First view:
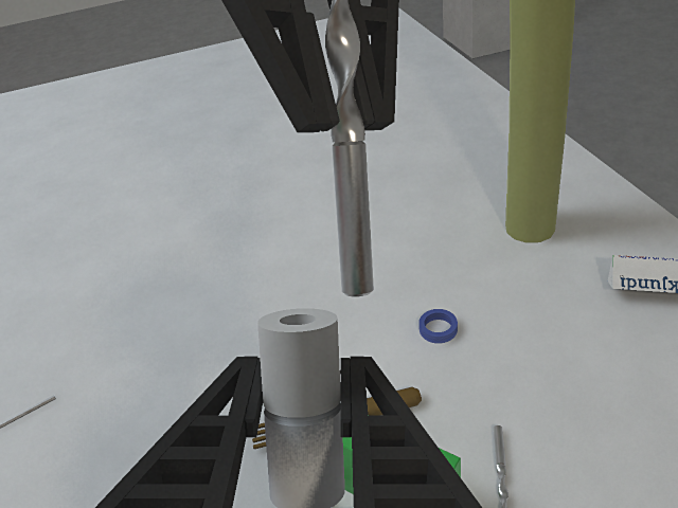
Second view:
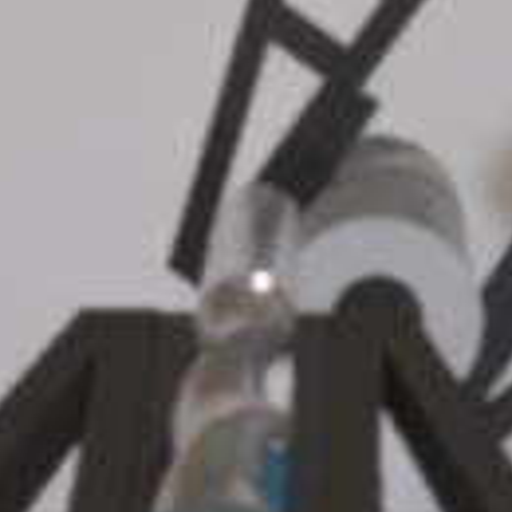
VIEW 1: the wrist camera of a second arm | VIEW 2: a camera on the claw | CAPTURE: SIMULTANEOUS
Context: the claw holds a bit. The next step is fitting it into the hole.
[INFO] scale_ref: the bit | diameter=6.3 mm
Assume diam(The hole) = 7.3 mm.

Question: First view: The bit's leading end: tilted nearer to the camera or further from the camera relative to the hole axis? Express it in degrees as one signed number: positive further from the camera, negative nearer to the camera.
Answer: 1
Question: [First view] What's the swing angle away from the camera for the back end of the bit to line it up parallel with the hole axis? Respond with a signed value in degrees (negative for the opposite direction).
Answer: 1
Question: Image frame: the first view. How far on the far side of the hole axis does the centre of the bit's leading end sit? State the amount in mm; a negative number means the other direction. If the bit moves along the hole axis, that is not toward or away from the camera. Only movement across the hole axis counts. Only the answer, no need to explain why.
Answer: -2.3
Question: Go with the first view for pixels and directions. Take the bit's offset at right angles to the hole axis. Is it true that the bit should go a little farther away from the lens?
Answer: Yes
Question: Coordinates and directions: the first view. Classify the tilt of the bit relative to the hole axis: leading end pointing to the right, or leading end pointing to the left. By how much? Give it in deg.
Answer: right, 1°
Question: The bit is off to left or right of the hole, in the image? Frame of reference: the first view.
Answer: Right
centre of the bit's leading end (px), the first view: (357, 293)
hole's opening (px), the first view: (297, 319)
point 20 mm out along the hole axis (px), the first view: (292, 219)
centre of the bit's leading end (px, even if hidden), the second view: (258, 224)
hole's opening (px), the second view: (377, 321)
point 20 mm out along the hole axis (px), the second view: (378, 396)
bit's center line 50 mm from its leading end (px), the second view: (234, 432)
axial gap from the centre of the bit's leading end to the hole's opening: 5.4 mm
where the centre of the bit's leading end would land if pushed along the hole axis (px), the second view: (261, 209)
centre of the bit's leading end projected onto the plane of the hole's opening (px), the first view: (358, 319)
